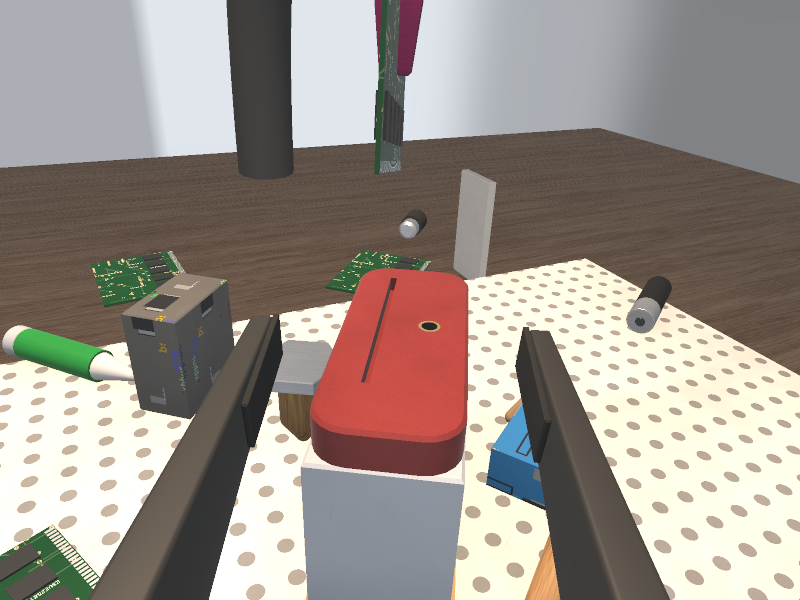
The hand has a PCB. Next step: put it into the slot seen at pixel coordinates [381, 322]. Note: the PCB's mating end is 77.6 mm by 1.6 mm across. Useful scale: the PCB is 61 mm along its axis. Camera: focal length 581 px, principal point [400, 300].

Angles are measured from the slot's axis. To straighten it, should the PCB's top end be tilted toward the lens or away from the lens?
Toward the lens, 14 degrees.

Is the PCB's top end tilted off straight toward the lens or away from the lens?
Away from the lens, 14 degrees.

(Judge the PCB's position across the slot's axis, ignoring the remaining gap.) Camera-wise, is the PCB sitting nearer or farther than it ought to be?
farther

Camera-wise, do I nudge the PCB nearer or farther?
nearer

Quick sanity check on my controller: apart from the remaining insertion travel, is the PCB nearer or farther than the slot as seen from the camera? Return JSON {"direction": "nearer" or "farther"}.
{"direction": "farther"}

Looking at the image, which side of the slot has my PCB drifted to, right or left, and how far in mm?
Right, 1.3 mm
